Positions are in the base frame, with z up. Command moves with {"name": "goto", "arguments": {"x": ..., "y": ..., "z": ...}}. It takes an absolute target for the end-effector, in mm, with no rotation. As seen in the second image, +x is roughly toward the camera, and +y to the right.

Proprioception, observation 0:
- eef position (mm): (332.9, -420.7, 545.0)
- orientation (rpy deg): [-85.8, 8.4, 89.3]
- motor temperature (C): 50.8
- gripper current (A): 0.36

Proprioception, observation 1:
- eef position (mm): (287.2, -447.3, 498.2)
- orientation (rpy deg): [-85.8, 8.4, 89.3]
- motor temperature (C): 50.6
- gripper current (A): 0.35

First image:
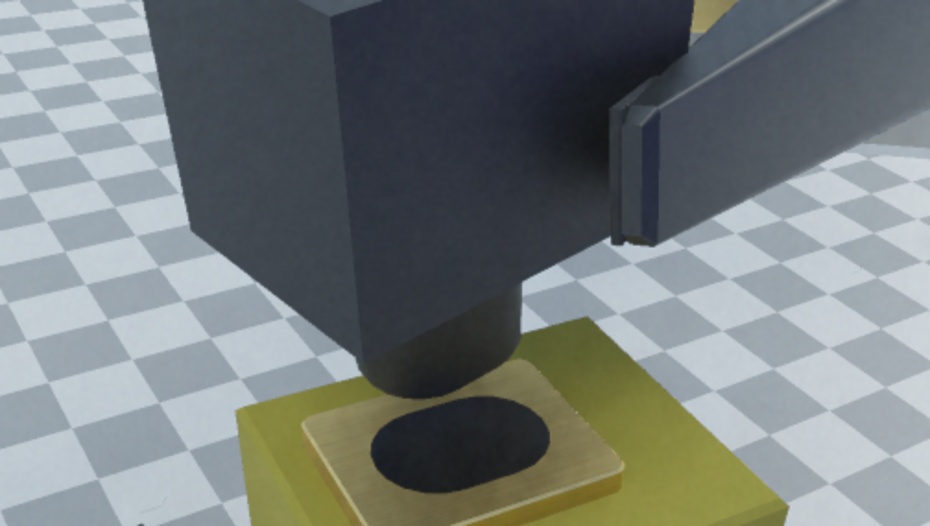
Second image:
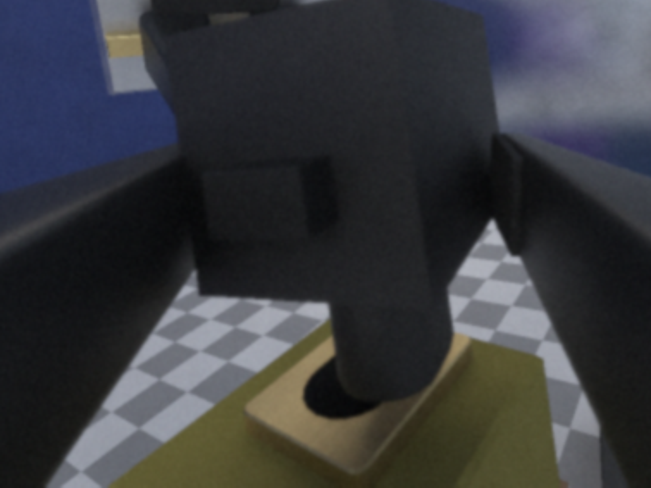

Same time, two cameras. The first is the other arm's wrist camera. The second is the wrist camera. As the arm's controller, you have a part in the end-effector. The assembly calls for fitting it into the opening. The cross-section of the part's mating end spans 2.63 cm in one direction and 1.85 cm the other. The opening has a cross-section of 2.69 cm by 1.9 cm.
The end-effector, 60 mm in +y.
{"name": "goto", "arguments": {"x": 287.2, "y": -387.3, "z": 498.2}}

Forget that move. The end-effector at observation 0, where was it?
(332.9, -420.7, 545.0)
